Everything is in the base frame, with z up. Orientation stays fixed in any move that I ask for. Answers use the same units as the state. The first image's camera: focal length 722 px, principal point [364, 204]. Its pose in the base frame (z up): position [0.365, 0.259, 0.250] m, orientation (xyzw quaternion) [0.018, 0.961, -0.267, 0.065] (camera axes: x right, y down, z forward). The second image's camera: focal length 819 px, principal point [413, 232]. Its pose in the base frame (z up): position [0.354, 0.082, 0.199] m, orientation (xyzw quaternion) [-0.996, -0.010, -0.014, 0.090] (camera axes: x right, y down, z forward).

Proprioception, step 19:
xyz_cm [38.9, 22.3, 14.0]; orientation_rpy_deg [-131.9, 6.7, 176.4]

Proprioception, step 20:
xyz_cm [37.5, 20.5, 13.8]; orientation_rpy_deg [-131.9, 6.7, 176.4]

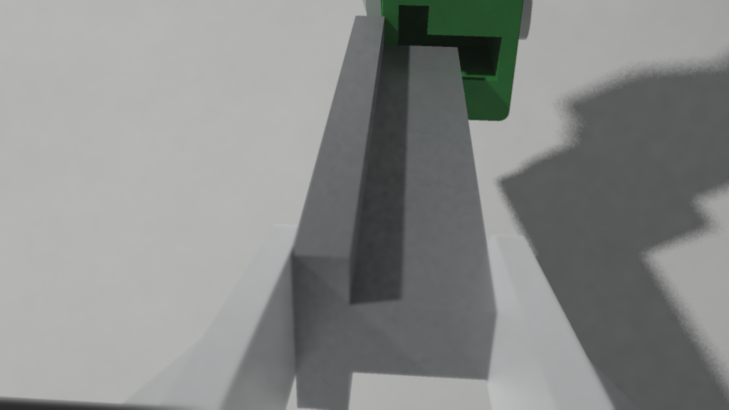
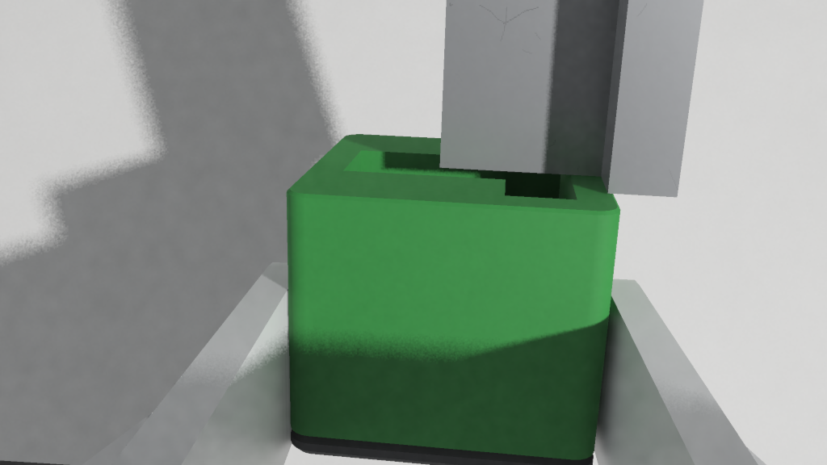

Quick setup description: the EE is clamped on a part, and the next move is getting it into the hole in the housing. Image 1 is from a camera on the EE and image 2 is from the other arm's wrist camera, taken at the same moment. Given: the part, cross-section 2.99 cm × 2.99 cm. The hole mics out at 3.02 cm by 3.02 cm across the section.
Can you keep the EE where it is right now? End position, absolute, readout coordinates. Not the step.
[37.5, 20.5, 13.8]
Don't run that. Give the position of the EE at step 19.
[38.9, 22.3, 14.0]
